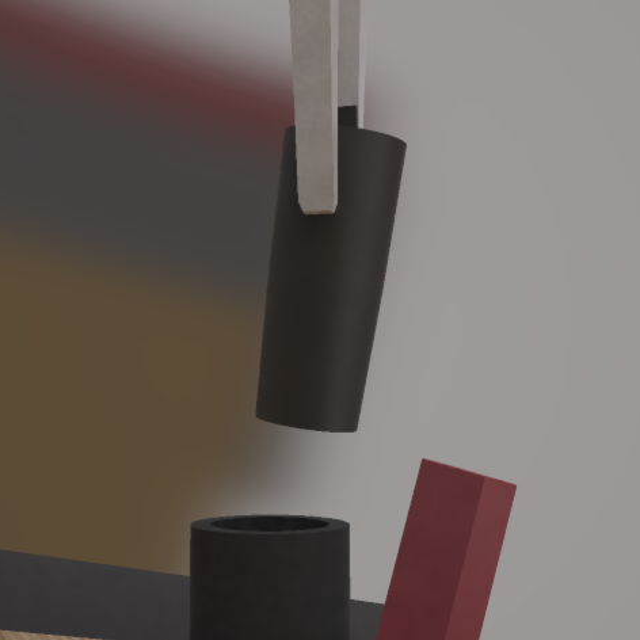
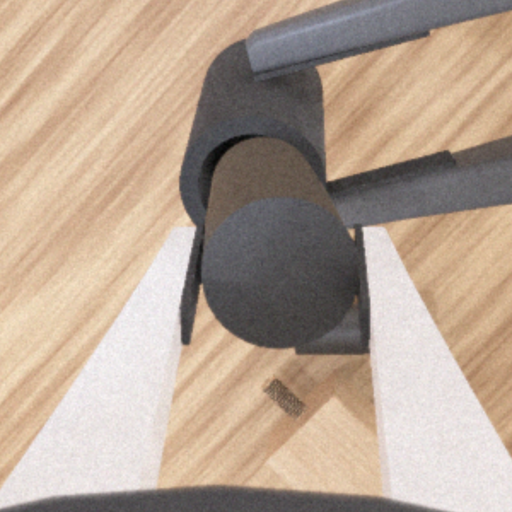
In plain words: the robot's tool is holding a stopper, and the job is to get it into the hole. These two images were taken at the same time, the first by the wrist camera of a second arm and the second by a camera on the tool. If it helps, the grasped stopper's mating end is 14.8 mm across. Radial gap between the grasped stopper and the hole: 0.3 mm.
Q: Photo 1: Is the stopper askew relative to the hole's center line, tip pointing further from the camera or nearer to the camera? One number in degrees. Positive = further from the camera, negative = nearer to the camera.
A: +7
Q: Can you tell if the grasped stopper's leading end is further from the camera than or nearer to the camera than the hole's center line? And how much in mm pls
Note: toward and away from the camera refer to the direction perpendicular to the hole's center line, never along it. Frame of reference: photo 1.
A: 3.0 mm nearer
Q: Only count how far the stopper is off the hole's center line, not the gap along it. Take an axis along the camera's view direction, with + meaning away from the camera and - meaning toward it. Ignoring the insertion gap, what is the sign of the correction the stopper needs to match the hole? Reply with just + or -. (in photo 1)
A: +
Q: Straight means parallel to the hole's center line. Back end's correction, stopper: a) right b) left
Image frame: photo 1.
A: b
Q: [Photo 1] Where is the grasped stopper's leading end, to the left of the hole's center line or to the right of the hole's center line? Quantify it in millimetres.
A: 4.7 mm right
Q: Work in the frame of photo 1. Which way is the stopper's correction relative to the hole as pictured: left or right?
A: Left
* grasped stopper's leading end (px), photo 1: (306, 422)
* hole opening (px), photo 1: (270, 523)
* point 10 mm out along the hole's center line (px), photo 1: (270, 445)
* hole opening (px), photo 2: (252, 186)
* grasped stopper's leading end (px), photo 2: (263, 187)
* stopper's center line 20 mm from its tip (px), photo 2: (271, 229)
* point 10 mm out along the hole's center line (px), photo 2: (249, 215)
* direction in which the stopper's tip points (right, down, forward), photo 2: [-0.08, -0.26, 0.96]
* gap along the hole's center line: 13.1 mm
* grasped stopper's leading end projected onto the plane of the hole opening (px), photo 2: (266, 151)
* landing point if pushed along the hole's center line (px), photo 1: (306, 526)
